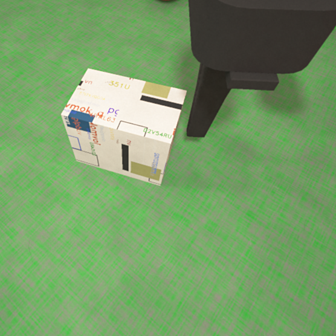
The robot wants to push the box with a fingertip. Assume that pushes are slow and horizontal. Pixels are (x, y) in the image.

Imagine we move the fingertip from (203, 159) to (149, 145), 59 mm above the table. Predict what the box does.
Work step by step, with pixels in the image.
In the image, it goes mostly left.
The center of mass is at (125, 129). Projected to the push's height, it's at (125, 111).
The push's line passes below the center of mass.
Pushing left, below the center of mass, turns it clockwise.
Answer: It slides, and turns clockwise by about 15° (seen from above).
